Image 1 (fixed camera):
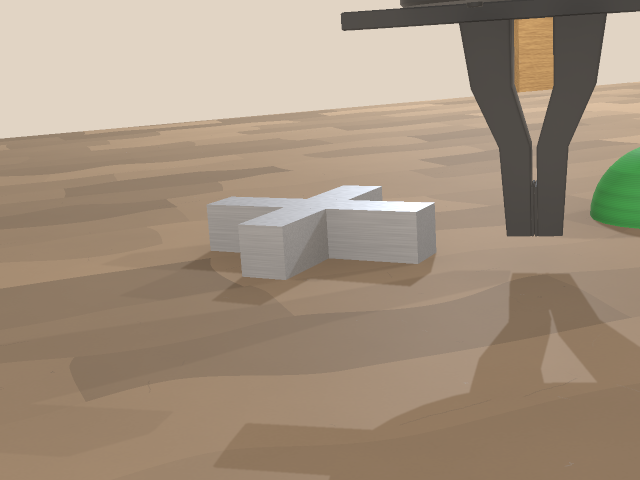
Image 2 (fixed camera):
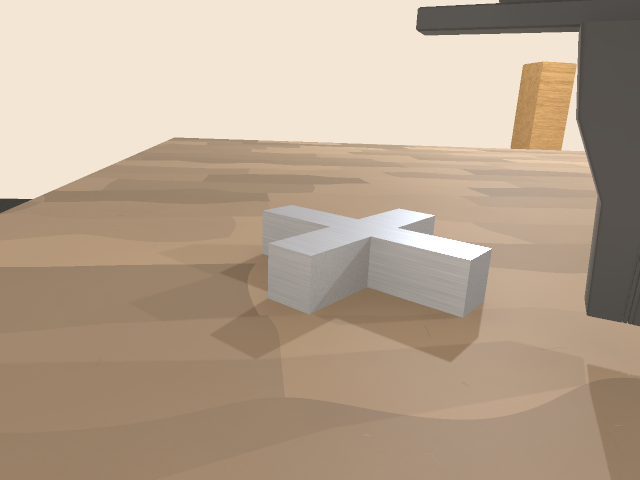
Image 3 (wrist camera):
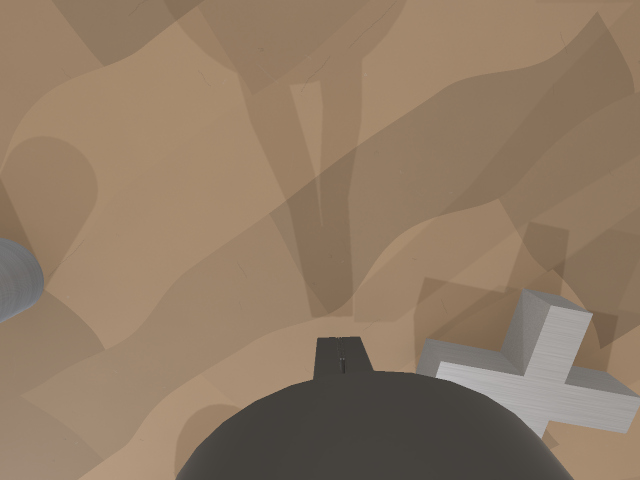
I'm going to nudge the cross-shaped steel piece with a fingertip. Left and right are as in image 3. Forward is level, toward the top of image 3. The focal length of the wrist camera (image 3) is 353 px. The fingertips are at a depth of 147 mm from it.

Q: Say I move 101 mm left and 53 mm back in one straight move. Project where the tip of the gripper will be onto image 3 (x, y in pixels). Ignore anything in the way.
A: [110, 464]

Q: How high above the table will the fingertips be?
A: 12 mm

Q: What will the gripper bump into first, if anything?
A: Nothing
